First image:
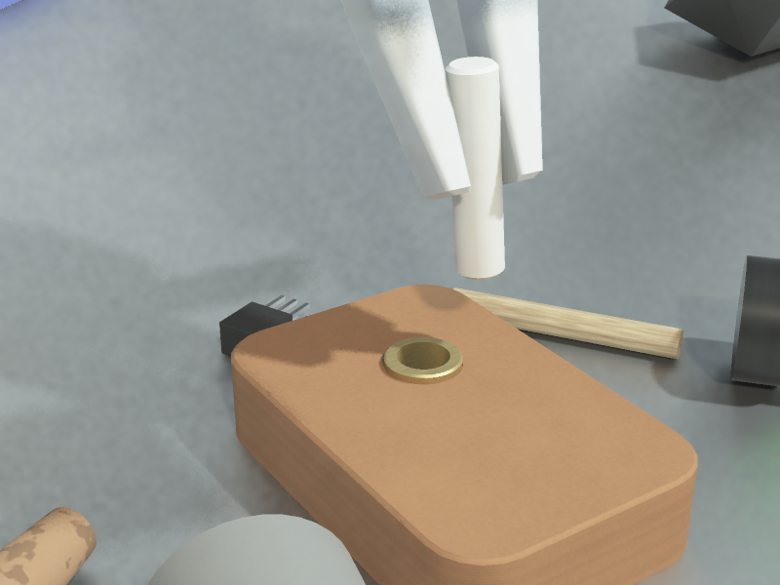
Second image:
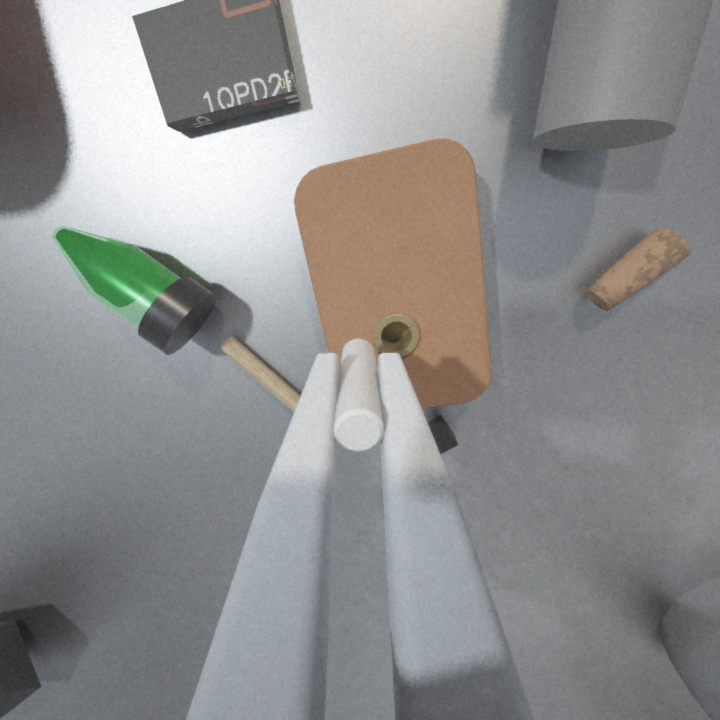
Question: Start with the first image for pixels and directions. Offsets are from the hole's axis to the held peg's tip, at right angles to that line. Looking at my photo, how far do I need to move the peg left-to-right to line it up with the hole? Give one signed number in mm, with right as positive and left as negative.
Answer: -10.5 mm
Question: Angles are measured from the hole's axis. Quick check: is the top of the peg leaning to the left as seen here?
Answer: Yes.
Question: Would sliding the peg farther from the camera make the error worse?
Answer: Yes
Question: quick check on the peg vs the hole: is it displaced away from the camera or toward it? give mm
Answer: away from the camera, 5.8 mm
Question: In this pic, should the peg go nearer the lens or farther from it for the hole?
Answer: Nearer
